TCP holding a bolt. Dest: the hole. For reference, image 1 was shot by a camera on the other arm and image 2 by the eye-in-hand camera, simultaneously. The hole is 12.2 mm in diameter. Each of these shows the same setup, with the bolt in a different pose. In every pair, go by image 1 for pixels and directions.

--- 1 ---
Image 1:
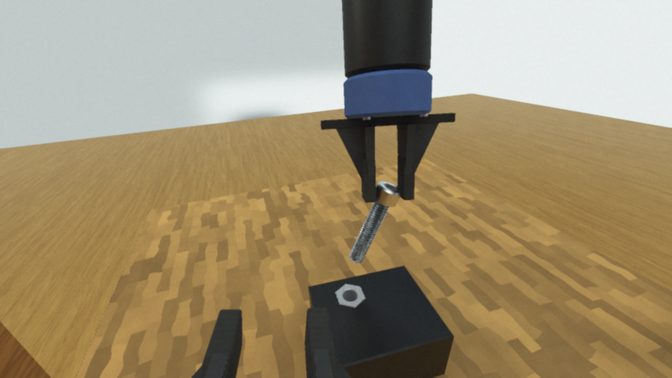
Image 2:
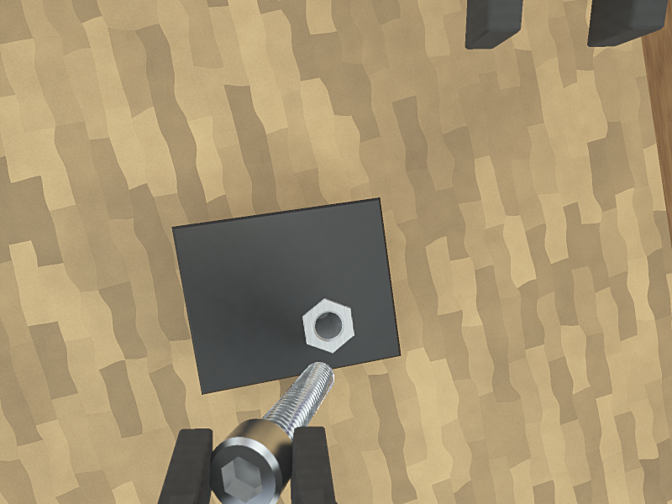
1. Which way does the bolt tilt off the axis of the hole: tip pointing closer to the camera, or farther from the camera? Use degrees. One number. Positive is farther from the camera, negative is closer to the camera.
-2.9
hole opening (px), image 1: [350, 294]

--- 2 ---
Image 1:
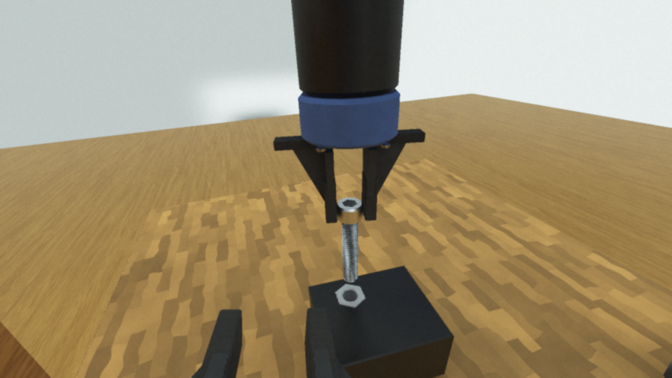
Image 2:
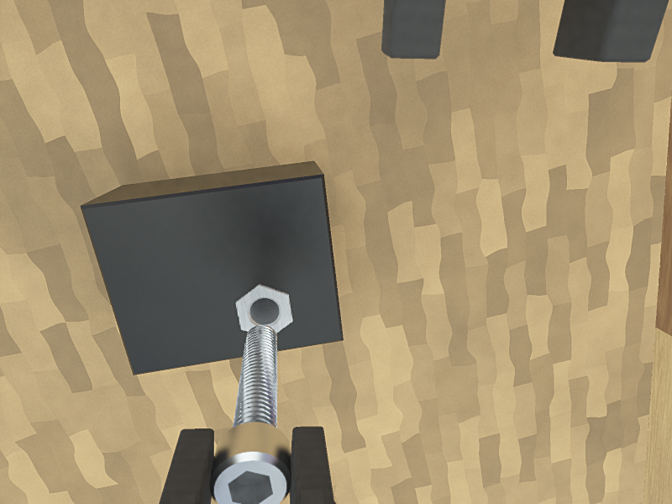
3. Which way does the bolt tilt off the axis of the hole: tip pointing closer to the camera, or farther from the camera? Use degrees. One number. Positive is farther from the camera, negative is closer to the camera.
0.2
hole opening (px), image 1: [350, 294]

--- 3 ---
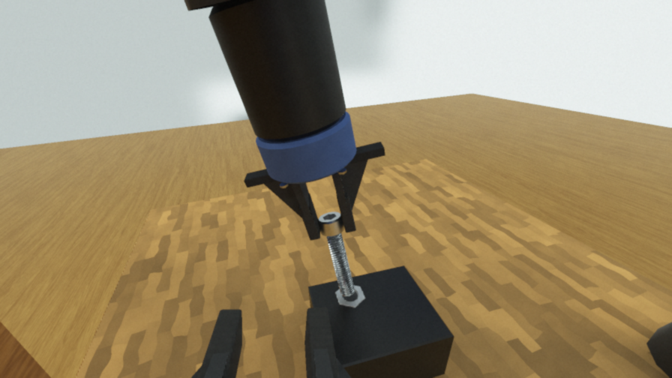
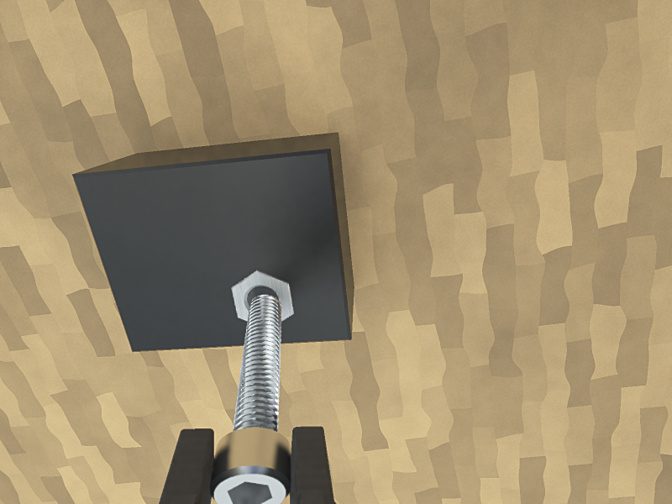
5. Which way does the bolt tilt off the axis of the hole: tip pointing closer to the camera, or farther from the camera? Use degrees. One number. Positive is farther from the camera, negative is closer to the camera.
-7.7
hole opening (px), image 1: [350, 294]
